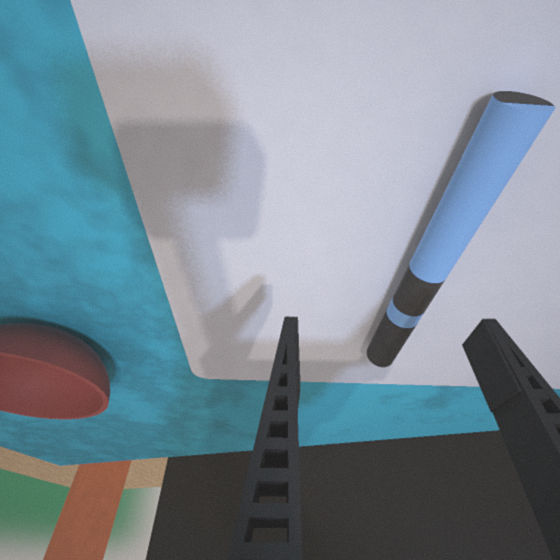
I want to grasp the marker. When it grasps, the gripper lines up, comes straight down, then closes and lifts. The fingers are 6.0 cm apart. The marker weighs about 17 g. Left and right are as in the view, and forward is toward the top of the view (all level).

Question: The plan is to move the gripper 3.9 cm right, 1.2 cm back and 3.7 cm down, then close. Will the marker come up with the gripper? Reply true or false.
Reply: true

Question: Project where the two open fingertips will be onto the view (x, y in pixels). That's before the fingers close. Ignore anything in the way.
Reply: (381, 277) and (514, 278)

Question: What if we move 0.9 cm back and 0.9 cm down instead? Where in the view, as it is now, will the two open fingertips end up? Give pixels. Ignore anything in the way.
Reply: (295, 324) and (451, 325)
